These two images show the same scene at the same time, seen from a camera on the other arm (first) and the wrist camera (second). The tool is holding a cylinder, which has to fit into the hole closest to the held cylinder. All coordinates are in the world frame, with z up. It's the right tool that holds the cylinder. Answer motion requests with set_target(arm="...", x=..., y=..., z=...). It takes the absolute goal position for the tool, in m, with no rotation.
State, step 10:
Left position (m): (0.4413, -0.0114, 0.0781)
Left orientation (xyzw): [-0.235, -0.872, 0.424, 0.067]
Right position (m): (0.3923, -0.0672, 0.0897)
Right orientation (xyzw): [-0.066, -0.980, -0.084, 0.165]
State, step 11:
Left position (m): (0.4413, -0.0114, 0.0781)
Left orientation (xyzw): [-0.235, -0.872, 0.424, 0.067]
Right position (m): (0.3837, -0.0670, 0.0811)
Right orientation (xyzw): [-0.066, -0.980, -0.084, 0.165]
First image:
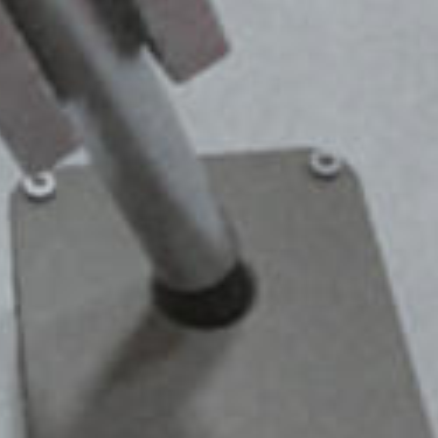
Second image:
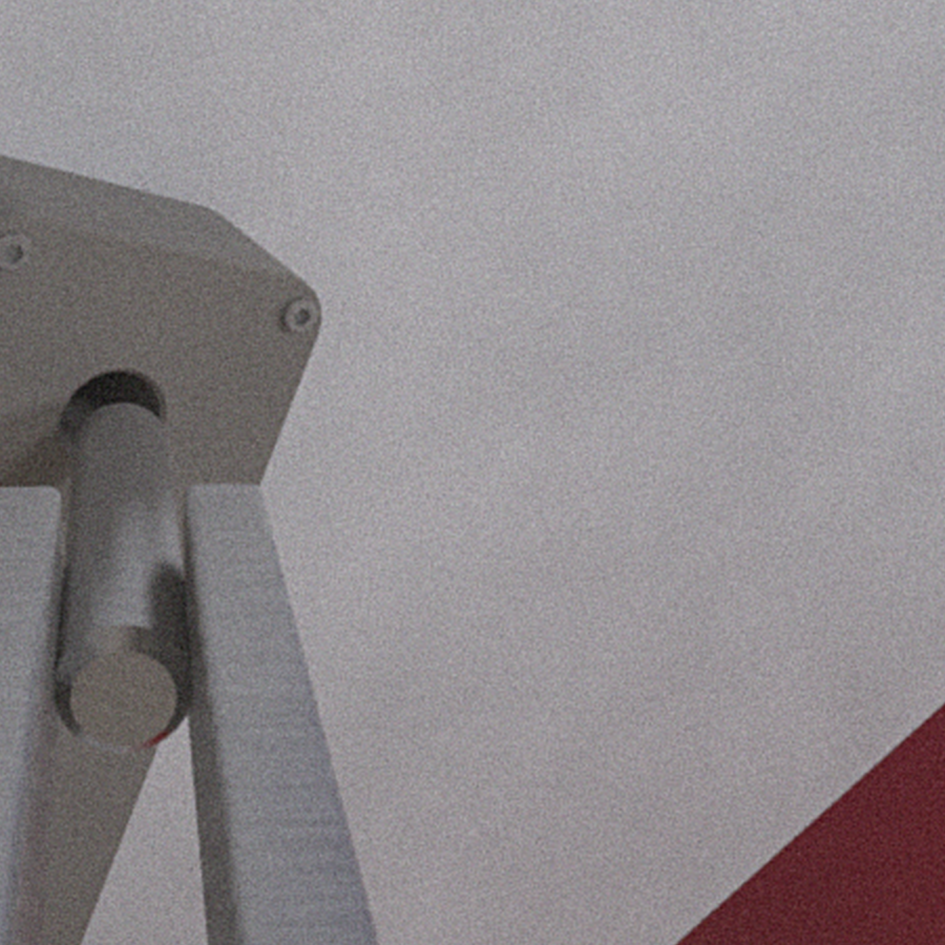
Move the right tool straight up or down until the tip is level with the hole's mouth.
set_target(arm="right", x=0.3837, y=-0.0670, z=0.0742)
